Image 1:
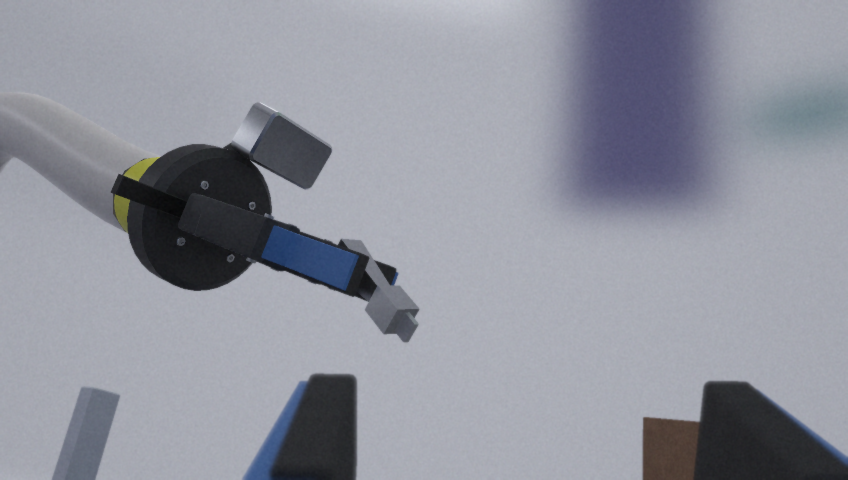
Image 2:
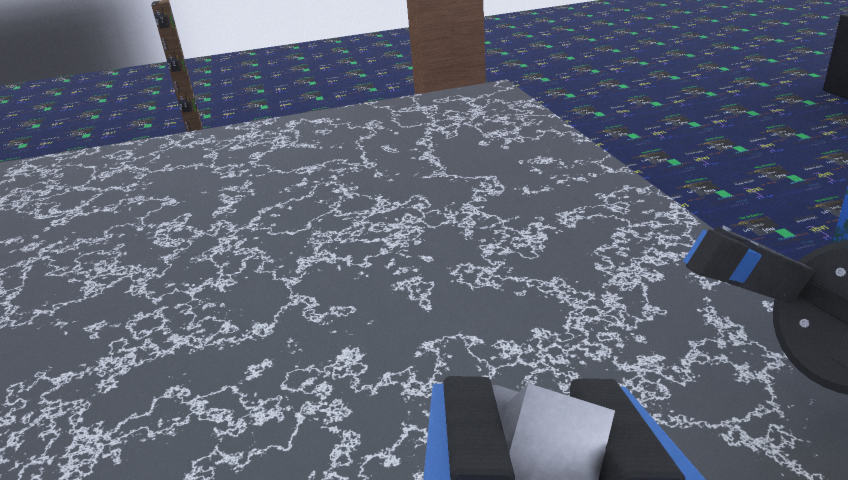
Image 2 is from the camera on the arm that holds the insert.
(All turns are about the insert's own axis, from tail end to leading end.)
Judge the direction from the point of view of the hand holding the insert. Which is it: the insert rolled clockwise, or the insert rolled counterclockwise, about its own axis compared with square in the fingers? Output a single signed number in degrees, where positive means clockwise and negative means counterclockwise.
16
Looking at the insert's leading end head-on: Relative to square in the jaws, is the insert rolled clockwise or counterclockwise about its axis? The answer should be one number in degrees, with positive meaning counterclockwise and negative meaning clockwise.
16
